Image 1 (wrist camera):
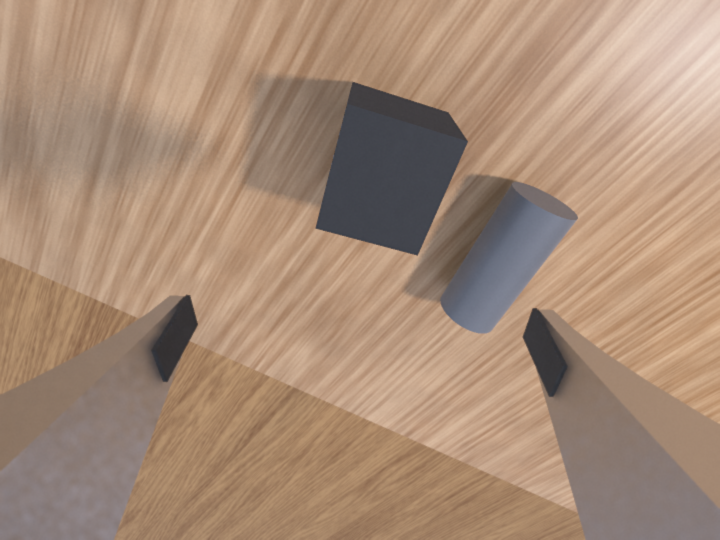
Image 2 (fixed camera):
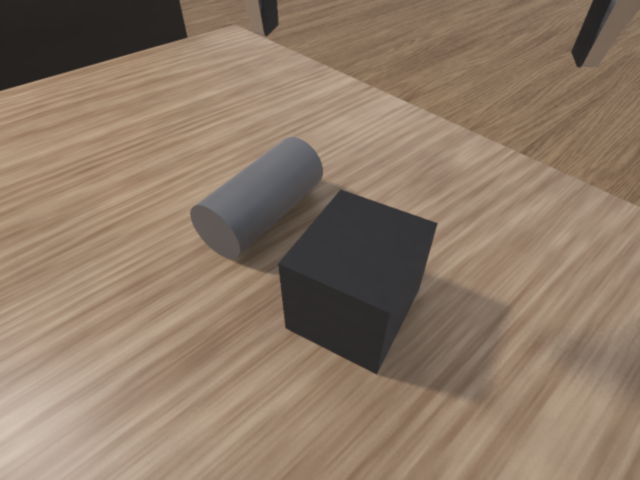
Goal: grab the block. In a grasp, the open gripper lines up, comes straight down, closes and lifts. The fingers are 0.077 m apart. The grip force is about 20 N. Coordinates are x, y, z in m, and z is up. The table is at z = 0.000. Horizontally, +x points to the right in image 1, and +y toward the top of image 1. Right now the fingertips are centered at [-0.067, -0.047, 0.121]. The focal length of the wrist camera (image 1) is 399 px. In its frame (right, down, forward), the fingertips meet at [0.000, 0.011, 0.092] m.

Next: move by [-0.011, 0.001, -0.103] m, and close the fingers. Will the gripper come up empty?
Yes.
